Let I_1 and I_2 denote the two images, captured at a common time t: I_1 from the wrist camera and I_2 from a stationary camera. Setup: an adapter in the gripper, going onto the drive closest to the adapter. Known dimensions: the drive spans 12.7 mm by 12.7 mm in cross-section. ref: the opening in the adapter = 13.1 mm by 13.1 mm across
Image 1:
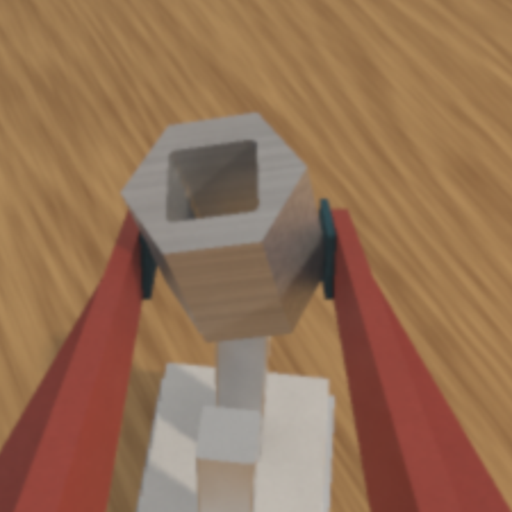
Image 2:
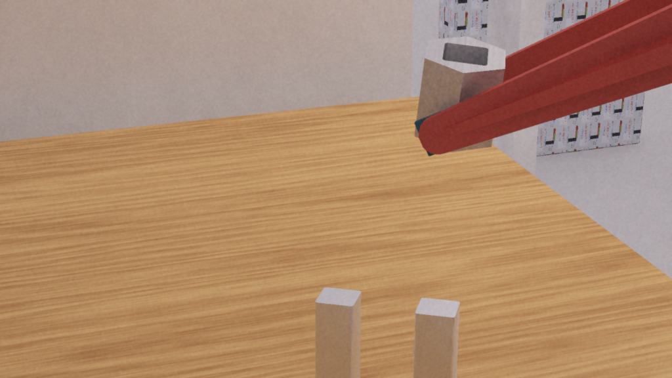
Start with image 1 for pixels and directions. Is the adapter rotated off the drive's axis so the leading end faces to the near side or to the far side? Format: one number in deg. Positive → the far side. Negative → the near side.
6
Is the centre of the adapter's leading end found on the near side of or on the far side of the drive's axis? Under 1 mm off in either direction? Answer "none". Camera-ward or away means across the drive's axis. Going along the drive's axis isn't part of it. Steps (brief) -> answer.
Image 1: leading end at (247, 276), drive at (228, 434)
Image 2: leading end at (453, 131), drive at (437, 307)
Let g be the gap along the axis, d the offset away from image 1's camera, and s the offset to the right in image 1
s ≈ 2.9 mm
In image 1 it looks 25.3 mm out along the axis: 0.48 g + 0.88 d - 0.01 s = 25.3
In image 2 it looks 53.6 mm out along the axis: 0.91 g + 0.02 d + 0.41 s = 53.6
Solving: g = 57.7 mm, d = -2.7 mm
Answer: near side
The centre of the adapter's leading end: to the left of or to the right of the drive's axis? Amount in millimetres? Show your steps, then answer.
Leading end at (247, 276), drive at (228, 434)
Gap along the axis ≈ 57.5 mm
Pushed straight on, it lands at (241, 445)
Its miss has a component of 13.7 px right
Scale that way ≈ 4.73 px/mm
Offset = 13.7 / 4.73 = 2.9 mm
Answer: 2.9 mm right
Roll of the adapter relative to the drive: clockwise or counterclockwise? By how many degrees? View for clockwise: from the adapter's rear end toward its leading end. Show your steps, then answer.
Across its leading end, its midline runs from (172, 285) to (324, 267)
Matched to the drive, that would run from (173, 278) to (324, 274)
So it's rolled about 6° counterclockwise
Answer: 6° counterclockwise
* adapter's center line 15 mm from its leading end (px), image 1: (228, 224)
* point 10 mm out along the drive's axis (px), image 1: (228, 410)
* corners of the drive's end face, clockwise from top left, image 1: (202, 405), (260, 411), (255, 464), (194, 458)
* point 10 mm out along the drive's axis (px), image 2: (438, 278)
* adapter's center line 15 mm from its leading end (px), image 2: (460, 87)
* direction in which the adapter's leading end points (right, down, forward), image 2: [-0.08, 0.85, 0.52]
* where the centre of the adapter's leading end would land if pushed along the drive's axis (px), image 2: (446, 304)
